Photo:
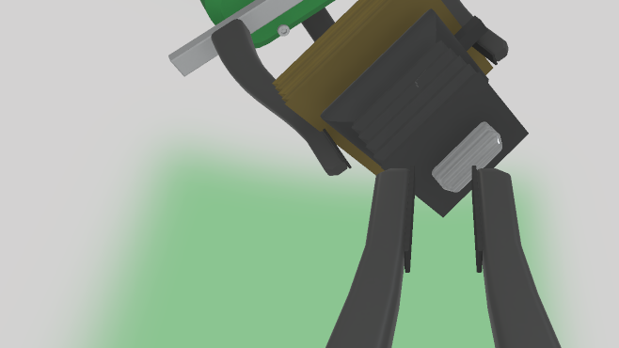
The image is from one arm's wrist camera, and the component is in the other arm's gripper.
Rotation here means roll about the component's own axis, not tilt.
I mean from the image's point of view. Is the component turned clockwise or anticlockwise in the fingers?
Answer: anticlockwise
